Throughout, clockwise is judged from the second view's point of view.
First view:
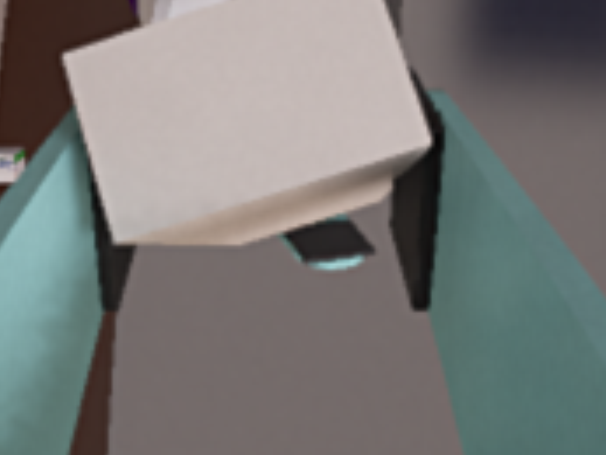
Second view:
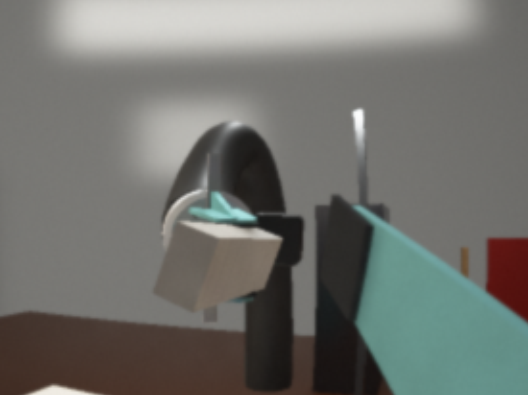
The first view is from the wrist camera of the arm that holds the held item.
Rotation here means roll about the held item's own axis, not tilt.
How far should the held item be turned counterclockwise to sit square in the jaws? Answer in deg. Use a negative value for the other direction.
17.1
